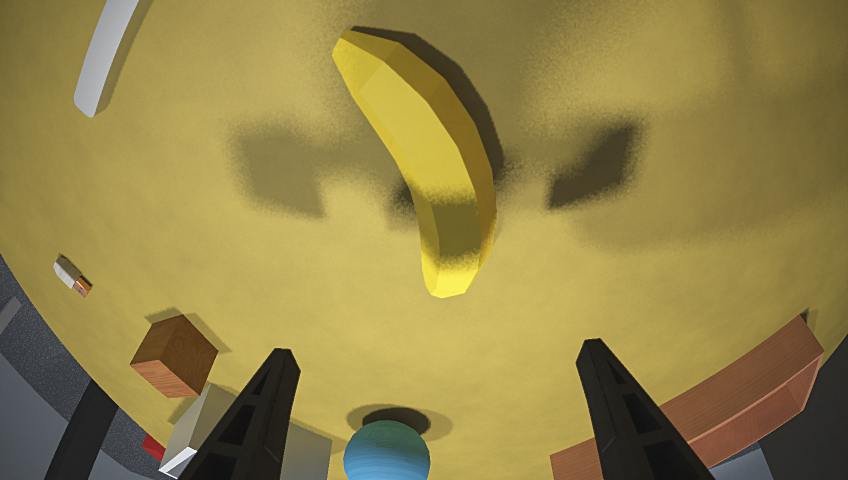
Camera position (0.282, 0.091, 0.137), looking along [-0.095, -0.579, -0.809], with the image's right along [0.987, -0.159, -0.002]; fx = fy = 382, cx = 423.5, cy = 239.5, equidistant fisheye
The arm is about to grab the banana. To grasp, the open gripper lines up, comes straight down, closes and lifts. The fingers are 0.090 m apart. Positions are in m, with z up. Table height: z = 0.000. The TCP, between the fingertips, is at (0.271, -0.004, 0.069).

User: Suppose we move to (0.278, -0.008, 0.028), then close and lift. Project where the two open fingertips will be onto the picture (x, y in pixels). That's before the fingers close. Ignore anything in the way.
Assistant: (340, 283) and (566, 275)

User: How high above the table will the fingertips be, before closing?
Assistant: 0.028 m

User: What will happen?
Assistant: The fingers miss it, and close on air.

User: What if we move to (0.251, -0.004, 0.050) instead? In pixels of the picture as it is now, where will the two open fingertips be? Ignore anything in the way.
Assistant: (259, 320) and (508, 317)

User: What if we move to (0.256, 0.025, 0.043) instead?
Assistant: (244, 247) and (519, 238)

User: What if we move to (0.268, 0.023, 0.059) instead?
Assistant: (263, 279) and (571, 270)

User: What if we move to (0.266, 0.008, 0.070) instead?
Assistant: (265, 342) and (569, 335)

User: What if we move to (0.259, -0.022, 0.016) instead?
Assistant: (315, 291) and (515, 286)

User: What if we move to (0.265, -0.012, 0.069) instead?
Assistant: (289, 375) and (558, 369)

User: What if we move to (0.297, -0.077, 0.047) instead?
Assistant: (417, 409) and (595, 394)
